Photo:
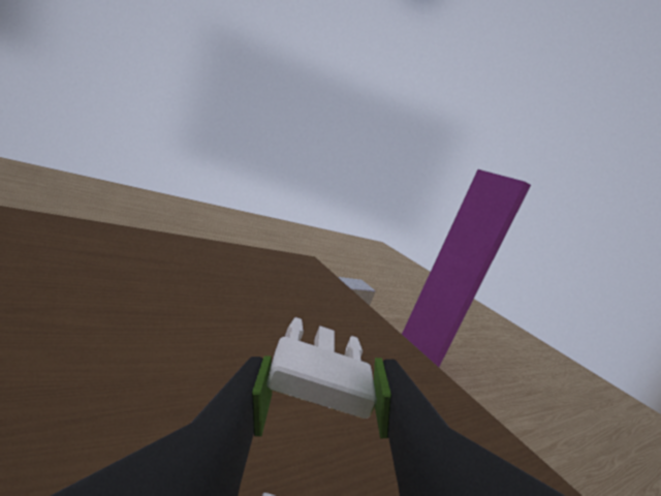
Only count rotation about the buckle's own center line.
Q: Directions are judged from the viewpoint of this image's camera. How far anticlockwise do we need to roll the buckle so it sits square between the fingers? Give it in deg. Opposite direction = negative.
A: +18.9
